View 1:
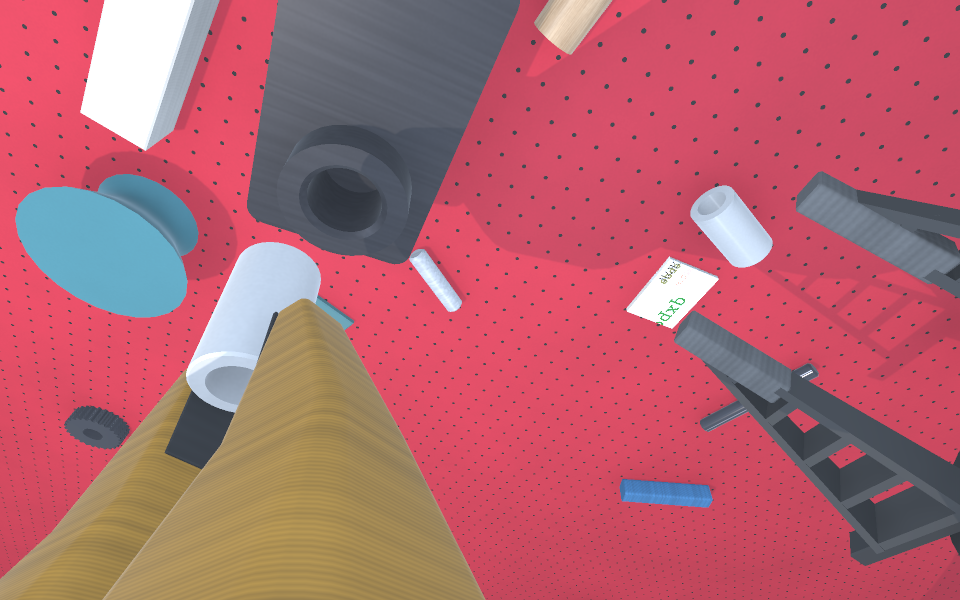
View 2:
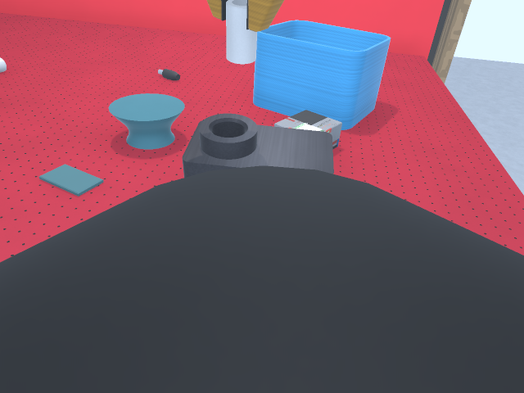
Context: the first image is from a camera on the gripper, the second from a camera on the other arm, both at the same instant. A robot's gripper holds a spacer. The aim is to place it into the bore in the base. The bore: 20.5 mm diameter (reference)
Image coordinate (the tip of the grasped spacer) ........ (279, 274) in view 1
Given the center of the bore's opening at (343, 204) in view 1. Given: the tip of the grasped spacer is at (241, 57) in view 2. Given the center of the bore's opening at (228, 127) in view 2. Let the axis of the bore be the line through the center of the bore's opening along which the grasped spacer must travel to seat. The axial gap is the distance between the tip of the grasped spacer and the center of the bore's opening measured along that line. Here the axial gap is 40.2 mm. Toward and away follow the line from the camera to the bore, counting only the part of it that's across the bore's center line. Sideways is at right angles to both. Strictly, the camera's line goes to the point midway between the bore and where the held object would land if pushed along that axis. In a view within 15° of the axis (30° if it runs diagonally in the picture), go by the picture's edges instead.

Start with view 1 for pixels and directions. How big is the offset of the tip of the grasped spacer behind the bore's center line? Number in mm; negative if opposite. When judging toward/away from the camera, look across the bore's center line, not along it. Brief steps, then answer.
View 1: tip at (279, 274), bore at (343, 204)
View 2: tip at (241, 57), bore at (228, 127)
Let g be the gap along the axis, d the offset away from view 1's camera, and s the offset to the right in view 1
s ≈ -7.9 mm
In view 1 it looks 17.9 mm out along the axis: 0.57 g + 0.82 d + 0.04 s = 17.9
In view 2 it looks 38.0 mm out along the axis: 0.87 g + 0.12 d - 0.48 s = 38.0
Solving: g = 40.1 mm, d = -5.7 mm
=> -5.7
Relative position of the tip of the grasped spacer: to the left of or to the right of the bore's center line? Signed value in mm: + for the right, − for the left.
-7.9
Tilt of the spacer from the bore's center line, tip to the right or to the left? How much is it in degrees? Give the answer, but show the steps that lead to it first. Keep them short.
Tip at (279, 274)
20 mm back along its center line: (253, 347)
If it were straight, that would be at (248, 346)
The difference has a component of 5.3 px to the right
At about 6.1 px/mm, that's 5.3 / 6.1 = 0.9 mm
Its rear end leans asin(0.9 / 20) = 3° that way, so its tip points to the left
=> left, 3°
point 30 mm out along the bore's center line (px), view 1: (320, 274)
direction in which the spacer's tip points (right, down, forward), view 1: [-0.06, -0.68, 0.73]
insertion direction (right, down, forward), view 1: [-0.02, -0.68, 0.74]
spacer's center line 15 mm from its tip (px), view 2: (241, 30)
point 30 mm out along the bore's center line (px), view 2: (228, 79)
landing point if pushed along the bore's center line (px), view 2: (240, 122)
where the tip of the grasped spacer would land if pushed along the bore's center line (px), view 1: (321, 177)
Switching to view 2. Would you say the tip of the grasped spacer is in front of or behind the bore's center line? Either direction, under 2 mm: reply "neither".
behind
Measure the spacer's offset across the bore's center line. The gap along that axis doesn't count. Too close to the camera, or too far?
Too far.
